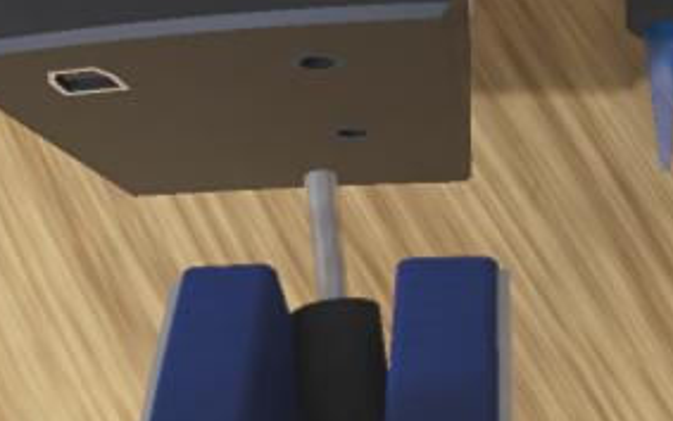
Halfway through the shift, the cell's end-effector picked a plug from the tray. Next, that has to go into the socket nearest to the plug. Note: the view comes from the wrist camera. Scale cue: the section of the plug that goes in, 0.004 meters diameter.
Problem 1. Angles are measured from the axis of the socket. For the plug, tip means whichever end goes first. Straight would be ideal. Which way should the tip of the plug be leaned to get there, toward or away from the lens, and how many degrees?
Toward the lens, 10°

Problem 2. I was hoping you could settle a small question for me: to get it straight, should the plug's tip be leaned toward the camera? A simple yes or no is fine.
Yes

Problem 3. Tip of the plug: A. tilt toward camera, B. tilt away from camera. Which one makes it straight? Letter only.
A

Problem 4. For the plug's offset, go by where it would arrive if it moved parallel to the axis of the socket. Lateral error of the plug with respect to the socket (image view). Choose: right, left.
Right

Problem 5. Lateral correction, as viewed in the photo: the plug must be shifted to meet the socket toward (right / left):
Left

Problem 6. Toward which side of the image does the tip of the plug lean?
Left

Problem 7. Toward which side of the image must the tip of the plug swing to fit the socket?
Right

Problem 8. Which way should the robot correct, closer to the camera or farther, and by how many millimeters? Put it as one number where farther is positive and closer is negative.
+3.0 mm

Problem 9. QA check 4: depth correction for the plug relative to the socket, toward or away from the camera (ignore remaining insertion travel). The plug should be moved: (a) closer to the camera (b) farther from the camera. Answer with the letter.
b

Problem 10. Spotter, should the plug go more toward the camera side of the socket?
No
